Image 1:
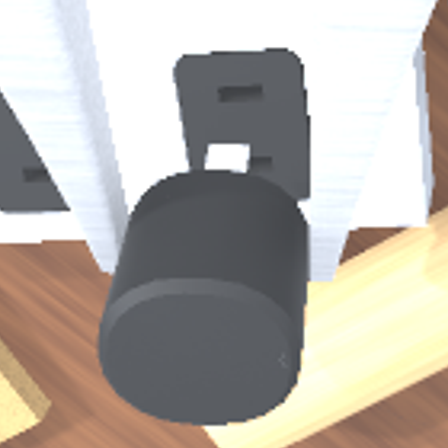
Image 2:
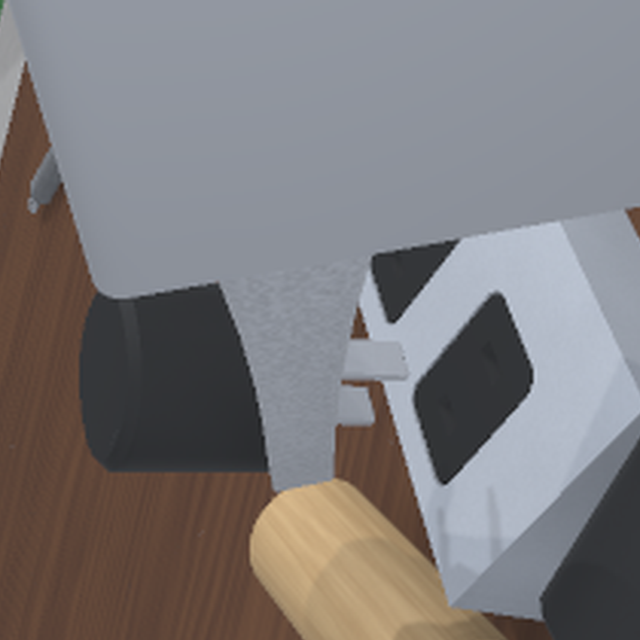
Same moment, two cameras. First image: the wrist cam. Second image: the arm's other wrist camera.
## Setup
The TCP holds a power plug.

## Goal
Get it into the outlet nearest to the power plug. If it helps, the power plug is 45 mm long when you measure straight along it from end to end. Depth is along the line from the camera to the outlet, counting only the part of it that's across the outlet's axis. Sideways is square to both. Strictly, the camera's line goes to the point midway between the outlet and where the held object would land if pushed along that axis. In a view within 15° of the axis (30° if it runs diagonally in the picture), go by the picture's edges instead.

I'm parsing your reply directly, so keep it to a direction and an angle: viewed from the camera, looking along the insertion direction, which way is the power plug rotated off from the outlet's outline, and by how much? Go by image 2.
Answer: clockwise 8.9°
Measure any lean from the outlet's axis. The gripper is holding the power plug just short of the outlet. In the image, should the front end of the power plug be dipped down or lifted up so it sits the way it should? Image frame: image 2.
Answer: down
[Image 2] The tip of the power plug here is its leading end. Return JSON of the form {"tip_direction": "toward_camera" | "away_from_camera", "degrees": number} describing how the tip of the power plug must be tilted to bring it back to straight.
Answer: {"tip_direction": "away_from_camera", "degrees": 2.5}
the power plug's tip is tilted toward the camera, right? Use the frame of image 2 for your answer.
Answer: yes
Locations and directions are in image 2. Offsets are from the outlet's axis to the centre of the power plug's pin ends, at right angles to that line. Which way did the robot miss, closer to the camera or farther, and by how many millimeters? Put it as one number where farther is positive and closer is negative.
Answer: +2.9 mm
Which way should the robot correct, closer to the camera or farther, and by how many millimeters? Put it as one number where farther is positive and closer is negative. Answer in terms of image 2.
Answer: -2.9 mm
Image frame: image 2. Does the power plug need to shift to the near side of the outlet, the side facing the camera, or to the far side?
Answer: near
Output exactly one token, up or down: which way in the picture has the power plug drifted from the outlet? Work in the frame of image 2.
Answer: down
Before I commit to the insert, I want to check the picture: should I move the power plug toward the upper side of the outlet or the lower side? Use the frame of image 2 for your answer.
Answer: Move it toward the upper side in the picture.
